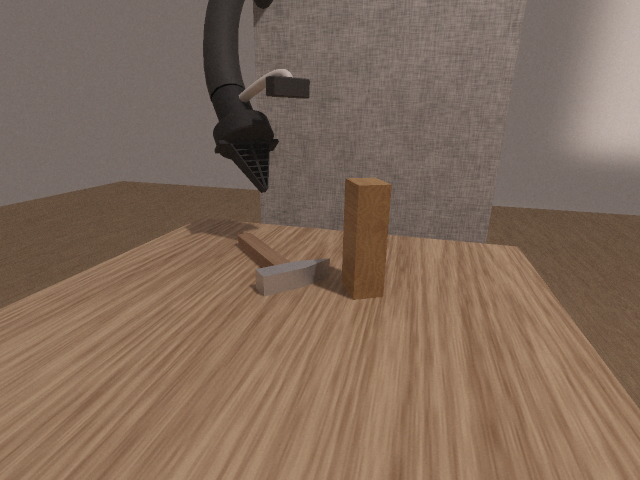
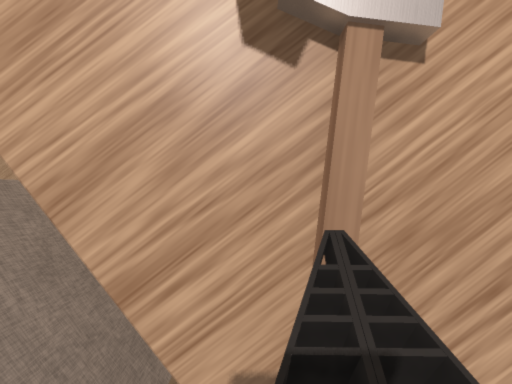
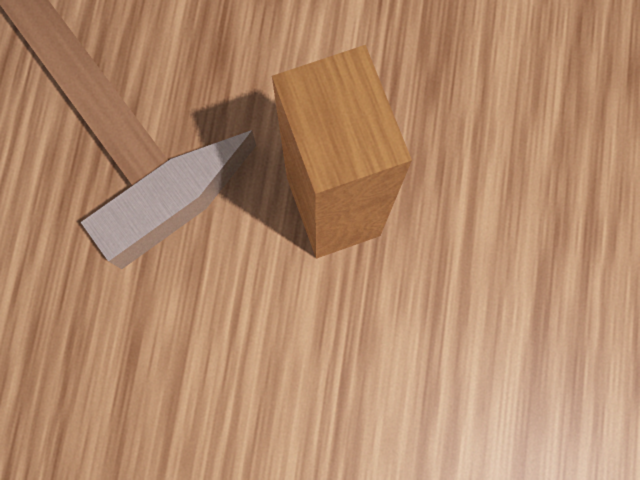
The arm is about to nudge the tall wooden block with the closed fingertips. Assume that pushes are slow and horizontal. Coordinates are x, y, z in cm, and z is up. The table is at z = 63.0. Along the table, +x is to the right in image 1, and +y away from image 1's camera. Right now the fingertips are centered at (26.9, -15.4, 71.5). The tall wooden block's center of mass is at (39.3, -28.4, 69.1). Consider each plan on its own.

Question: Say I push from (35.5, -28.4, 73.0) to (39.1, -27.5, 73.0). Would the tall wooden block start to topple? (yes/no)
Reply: yes

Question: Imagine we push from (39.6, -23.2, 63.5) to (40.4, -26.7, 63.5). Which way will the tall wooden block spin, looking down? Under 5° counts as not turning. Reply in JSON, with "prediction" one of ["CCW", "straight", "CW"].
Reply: {"prediction": "CW"}

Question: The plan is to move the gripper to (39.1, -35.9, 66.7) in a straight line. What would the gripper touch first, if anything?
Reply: The tall wooden block

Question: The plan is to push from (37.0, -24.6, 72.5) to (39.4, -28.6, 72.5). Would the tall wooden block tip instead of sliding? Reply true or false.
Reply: true

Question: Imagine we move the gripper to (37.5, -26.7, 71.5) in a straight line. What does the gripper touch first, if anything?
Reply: The tall wooden block

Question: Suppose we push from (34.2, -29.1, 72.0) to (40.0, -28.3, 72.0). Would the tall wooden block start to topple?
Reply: Yes

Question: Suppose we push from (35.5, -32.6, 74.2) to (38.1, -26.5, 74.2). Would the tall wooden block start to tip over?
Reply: Yes.

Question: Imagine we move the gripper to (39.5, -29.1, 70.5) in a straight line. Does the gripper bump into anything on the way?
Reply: Yes.
